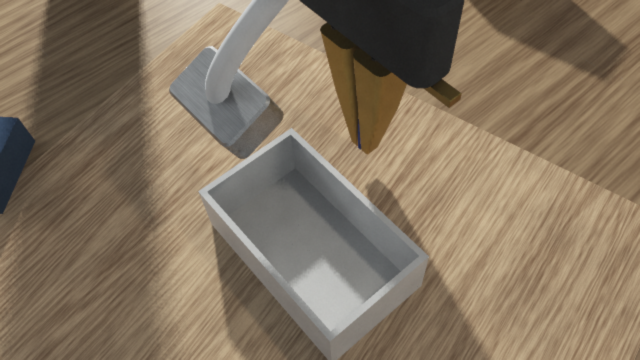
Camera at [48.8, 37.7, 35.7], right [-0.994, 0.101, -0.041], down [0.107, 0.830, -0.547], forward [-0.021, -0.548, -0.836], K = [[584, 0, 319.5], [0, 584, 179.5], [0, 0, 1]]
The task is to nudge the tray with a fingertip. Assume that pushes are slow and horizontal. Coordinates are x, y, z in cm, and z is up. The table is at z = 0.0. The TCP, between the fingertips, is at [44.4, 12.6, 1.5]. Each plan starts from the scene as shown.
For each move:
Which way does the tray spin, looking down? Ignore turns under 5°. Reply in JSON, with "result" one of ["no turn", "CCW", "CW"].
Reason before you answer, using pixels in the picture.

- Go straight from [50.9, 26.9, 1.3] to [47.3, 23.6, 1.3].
Center of mass: [310, 242]
Path: [289, 350] to [343, 292]
Looking along the push, its line passes 3.7 cm right of the center of mass.
Pushing on the right turns it counterclockwise.
Answer: {"result": "CCW"}

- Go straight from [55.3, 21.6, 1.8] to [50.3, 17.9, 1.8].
Center of mass: [310, 242]
Path: [214, 273] to [288, 214]
Looking along the push, its line passes 2.6 cm left of the center of mass.
Pushing on the left turns it clockwise.
Answer: {"result": "CW"}

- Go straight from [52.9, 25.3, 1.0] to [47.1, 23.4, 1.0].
Center of mass: [310, 242]
Path: [256, 329] to [347, 289]
Looking along the push, its line passes 3.7 cm right of the center of mass.
Pushing on the right turns it counterclockwise.
Answer: {"result": "CCW"}

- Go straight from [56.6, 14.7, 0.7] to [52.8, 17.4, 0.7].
Center of mass: [310, 242]
Path: [199, 192] to [253, 220]
The line of the push goes through the center of mass.
That leaves almost no lever to turn it.
Answer: {"result": "no turn"}

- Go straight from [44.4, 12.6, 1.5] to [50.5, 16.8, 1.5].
Center of mass: [310, 242]
Path: [364, 144] to [285, 202]
Looking along the push, its line passes 3.6 cm right of the center of mass.
Pushing on the right turns it counterclockwise.
Answer: {"result": "CCW"}
